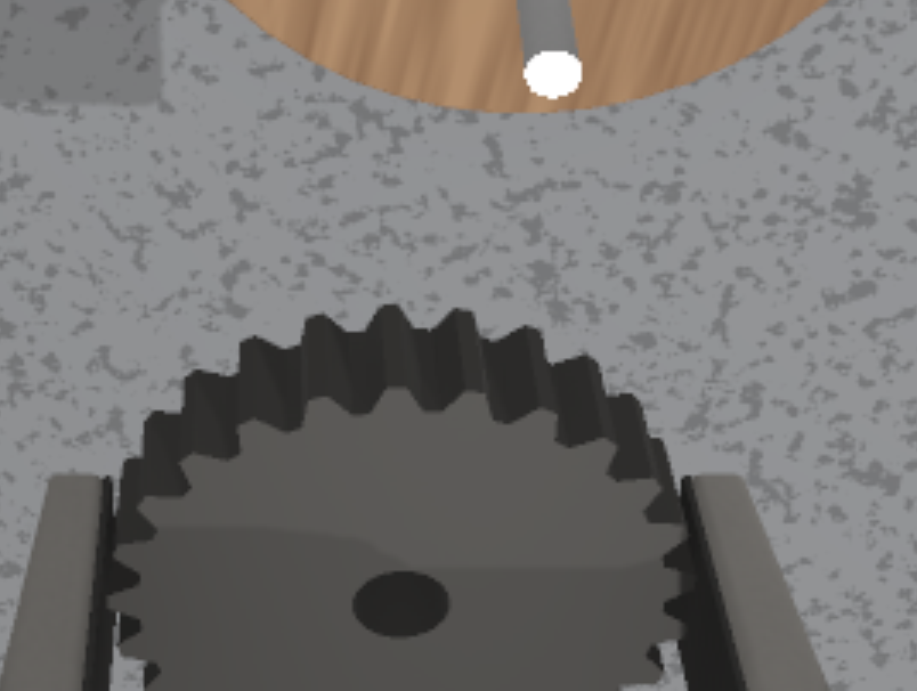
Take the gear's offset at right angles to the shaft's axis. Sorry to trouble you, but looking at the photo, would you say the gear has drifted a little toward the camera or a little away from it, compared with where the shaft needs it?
away

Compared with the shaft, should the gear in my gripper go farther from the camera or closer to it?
It should go closer to the camera.

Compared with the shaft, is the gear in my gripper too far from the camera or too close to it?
It's too far from the camera.

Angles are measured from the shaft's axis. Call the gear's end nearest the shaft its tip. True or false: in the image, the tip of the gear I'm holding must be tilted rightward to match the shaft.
True

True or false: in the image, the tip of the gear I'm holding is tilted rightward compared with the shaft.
False

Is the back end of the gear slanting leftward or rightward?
It slants rightward.

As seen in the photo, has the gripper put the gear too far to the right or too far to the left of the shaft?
It has put it too far to the left.
